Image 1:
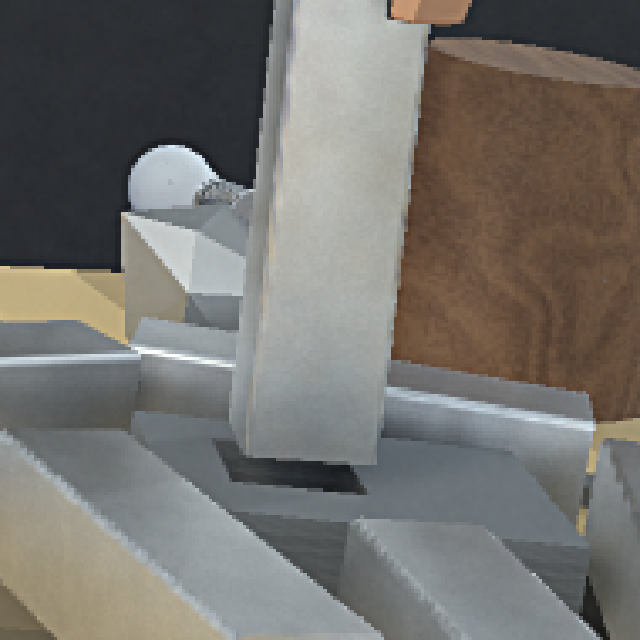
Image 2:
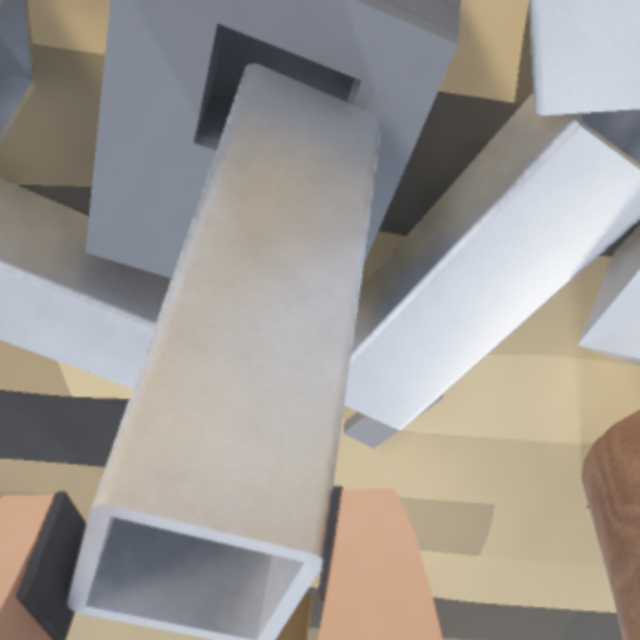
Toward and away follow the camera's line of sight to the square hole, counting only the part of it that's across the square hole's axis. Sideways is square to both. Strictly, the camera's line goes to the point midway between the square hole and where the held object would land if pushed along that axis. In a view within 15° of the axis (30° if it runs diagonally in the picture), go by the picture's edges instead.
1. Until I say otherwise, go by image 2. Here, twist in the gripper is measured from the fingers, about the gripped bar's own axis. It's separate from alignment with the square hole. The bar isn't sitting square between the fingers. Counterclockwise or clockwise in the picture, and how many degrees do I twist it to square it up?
Counterclockwise, 27°
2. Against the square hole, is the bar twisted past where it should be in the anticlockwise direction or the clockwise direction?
clockwise
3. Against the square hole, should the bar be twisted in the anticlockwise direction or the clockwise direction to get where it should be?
anticlockwise
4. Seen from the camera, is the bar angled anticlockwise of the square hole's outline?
No
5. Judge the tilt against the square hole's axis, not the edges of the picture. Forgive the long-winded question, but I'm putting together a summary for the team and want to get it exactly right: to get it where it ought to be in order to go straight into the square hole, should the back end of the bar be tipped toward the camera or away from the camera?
Away
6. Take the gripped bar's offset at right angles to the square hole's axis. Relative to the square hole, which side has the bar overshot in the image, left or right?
Right
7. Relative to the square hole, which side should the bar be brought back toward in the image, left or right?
Left
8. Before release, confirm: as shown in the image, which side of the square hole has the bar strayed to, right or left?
Right
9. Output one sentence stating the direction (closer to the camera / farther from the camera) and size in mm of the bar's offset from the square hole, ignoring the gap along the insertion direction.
The bar is 3.6 mm farther from the camera.
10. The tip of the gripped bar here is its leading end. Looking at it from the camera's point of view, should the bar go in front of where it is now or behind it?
front
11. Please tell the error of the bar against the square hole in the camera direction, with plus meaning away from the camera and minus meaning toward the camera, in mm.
+3.6 mm
